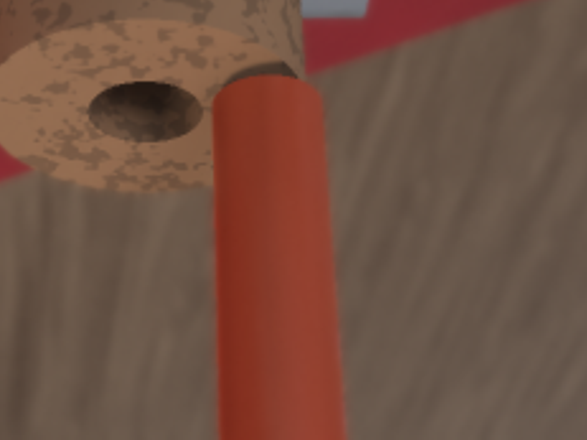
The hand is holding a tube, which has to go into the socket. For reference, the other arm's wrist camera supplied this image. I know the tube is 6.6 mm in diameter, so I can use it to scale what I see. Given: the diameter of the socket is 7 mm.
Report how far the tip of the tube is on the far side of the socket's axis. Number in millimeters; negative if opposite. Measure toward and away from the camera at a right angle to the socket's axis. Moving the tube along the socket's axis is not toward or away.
-2.0
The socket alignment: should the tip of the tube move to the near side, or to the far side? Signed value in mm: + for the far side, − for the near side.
2.0
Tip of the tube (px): (267, 105)
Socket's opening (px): (145, 112)
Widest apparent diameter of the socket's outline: 115 px
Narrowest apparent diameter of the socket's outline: 61 px
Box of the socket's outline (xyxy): [88, 81, 202, 142]
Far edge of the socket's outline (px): (147, 142)
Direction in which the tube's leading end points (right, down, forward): [-0.01, -0.75, 0.66]
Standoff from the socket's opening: 0.8 mm
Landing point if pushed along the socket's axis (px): (266, 93)
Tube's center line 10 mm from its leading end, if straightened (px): (274, 262)
